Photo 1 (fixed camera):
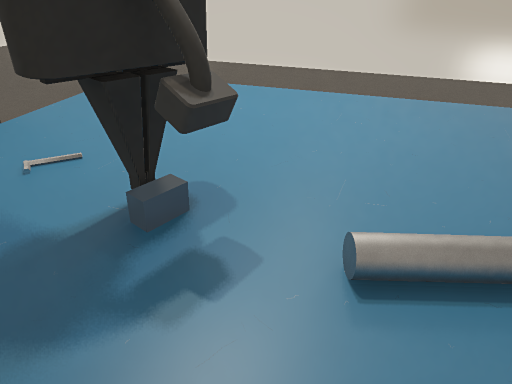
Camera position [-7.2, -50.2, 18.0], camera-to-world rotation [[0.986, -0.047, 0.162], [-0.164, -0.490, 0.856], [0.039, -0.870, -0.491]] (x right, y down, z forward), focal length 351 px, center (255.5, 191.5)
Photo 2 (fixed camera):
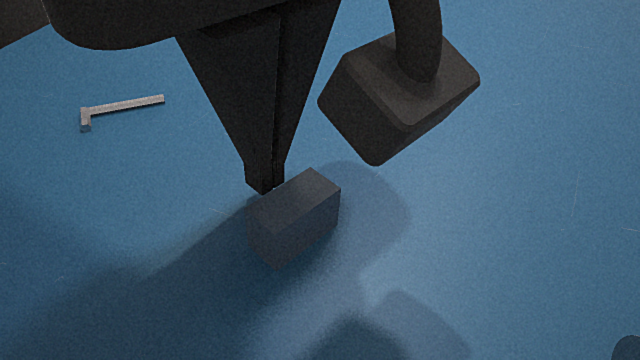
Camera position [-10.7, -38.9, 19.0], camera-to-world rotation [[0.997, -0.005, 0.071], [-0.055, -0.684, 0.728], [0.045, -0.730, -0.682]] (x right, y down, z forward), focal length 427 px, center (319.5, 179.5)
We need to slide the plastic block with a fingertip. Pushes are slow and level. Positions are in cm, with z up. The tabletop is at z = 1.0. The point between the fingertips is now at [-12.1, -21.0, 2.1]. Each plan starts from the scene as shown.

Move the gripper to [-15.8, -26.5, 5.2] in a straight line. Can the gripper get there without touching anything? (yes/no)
yes

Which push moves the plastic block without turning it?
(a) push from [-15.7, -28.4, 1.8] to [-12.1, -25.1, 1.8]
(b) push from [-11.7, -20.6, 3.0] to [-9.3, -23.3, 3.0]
(a)

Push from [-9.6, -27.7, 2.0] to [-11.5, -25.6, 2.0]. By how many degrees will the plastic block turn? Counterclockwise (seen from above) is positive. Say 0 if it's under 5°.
-29

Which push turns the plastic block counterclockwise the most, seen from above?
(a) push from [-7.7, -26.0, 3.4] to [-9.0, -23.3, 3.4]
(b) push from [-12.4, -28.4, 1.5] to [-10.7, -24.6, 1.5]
(a)

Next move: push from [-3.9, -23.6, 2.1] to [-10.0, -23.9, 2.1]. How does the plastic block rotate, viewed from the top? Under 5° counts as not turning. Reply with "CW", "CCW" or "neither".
CCW

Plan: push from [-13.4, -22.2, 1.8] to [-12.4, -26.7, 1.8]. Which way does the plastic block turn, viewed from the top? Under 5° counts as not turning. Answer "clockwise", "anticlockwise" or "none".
anticlockwise

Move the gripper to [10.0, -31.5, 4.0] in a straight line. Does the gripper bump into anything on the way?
Yes.

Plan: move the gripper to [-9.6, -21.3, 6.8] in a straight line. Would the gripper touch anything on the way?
No.

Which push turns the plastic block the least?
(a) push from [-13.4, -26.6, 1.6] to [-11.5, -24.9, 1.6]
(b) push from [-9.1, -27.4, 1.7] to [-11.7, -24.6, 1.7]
(a)

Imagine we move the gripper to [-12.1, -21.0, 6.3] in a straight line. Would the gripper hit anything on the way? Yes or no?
No
